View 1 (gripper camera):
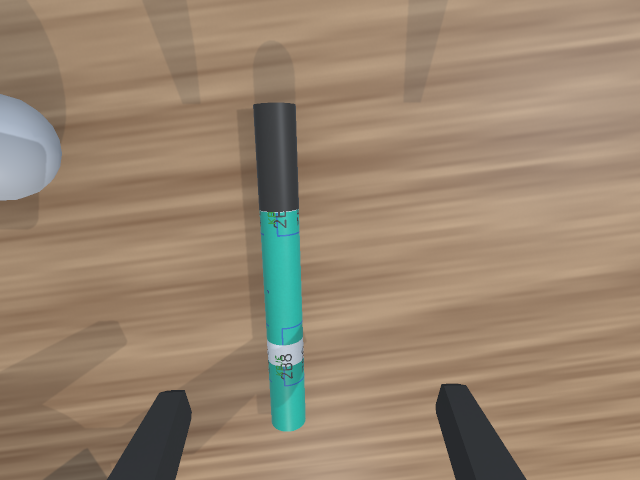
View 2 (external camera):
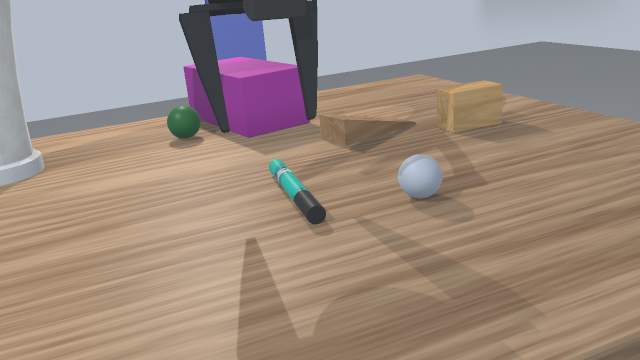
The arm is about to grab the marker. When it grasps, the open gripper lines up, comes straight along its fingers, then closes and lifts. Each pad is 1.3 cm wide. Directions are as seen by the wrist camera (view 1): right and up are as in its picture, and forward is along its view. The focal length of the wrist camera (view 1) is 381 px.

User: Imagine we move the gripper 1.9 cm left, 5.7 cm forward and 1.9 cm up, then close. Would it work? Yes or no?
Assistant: Yes

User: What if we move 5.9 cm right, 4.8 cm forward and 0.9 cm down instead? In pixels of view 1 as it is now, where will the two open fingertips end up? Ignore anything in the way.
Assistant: (370, 372) and (543, 368)

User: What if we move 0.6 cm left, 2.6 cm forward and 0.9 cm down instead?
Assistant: (197, 394) and (399, 389)

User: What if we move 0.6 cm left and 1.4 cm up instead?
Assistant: (169, 354) and (419, 349)
